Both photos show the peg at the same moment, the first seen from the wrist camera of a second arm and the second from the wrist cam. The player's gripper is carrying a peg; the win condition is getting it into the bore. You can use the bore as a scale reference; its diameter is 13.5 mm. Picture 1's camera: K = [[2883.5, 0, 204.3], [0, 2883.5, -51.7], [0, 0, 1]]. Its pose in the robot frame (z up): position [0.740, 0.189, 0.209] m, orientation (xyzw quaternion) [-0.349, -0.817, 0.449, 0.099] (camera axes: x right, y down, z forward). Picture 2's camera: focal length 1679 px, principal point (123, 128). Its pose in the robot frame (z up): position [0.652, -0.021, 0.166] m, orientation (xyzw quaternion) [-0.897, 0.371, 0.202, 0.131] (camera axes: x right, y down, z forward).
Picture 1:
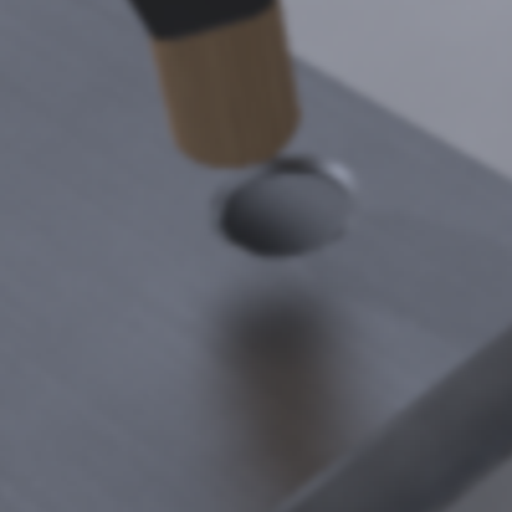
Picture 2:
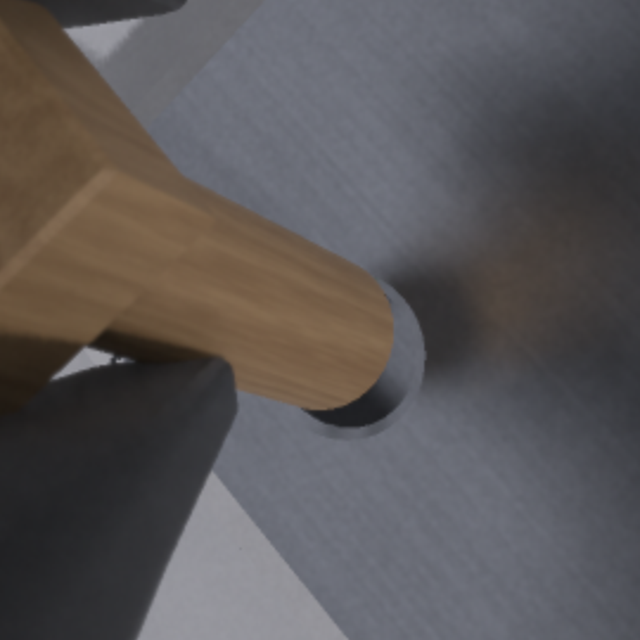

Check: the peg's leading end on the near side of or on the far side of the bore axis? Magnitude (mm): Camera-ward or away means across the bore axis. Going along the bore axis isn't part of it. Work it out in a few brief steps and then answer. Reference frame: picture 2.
Picture 2: tip at (320, 332), bore at (342, 354)
Picture 1: tip at (235, 118), bore at (284, 205)
Let g be the gap along the axis, d the offset away from picture 2's camera, and s the offset downward in picture 2
s ≈ -2.0 mm
In picture 2 it looks 1.7 mm out along the axis: 0.34 g + 0.94 d + 0.02 s = 1.7
In picture 1 it looks 9.1 mm out along the axis: 0.76 g - 0.02 d + 0.65 s = 9.1
Solving: g = 13.6 mm, d = -3.1 mm
So: near side, 3.1 mm
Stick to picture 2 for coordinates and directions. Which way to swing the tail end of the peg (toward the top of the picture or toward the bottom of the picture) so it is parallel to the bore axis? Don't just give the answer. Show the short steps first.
Tip at (320, 332)
50 mm back along its center line: (7, 210)
If it were straight, that would be at (9, 351)
The difference has a component of 141.9 px toward the top of the picture
At about 17.37 px/mm, that's 141.9 / 17.37 = 8.2 mm
Its tail end leans asin(8.2 / 50) = 9° that way, so its tip points toward the bottom of the picture
So: down
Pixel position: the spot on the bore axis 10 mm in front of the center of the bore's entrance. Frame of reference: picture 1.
(271, 129)
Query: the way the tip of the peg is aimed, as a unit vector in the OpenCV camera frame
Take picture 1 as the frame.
[0.14, 0.70, 0.70]
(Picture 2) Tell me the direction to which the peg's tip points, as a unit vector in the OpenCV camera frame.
[0.46, 0.25, 0.85]
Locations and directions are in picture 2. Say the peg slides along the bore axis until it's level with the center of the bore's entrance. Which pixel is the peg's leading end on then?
(373, 329)
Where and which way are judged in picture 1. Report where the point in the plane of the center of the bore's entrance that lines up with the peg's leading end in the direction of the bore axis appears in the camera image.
(255, 223)
